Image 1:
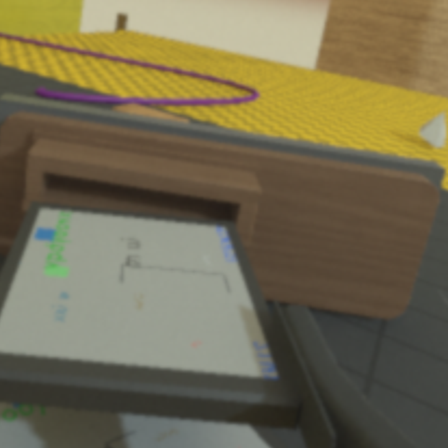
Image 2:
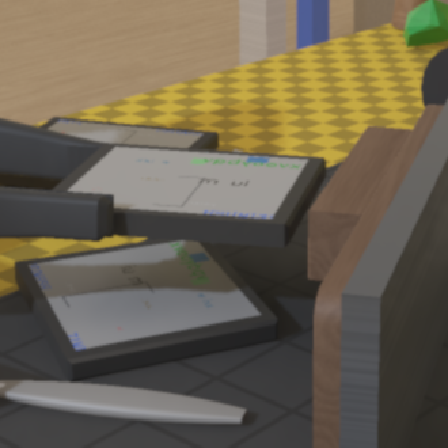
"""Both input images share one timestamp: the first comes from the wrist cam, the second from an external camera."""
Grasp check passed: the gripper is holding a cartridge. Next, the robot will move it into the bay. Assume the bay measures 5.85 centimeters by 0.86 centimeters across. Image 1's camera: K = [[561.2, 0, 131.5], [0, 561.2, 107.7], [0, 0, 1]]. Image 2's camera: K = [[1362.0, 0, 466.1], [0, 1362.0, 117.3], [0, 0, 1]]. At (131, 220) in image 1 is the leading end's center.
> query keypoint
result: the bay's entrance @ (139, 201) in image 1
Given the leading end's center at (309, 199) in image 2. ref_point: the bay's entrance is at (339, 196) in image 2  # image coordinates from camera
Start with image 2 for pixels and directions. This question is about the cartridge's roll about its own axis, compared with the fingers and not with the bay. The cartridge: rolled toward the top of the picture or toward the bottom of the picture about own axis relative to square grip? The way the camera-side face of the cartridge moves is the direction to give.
Down
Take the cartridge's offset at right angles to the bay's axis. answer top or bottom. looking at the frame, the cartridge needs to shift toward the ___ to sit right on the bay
top
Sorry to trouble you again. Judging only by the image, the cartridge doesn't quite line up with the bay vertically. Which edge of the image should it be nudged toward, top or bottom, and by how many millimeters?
Top, 1.7 mm
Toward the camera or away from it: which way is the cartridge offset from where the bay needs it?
Away
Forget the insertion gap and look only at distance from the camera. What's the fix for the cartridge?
Move it toward the camera.
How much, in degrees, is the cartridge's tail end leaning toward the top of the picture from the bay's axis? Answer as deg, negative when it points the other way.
-1
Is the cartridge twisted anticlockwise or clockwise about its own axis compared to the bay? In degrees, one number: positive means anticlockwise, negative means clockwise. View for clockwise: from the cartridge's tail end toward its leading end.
2
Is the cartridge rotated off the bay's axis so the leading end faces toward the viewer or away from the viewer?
Away
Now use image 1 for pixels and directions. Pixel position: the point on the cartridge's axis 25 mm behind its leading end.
(131, 267)
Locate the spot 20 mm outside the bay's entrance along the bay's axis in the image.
(135, 231)
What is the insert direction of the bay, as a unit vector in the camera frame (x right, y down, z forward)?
[0.07, -0.24, 0.97]
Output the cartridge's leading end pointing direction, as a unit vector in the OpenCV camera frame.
[0.00, -0.25, 0.97]
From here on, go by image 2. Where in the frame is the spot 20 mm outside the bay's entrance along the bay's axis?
(268, 189)
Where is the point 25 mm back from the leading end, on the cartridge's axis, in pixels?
(219, 193)
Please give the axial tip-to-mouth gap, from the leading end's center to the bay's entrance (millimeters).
9.0
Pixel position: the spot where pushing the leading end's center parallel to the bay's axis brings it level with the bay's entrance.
(340, 202)
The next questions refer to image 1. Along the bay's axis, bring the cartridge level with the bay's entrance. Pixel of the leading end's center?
(133, 207)
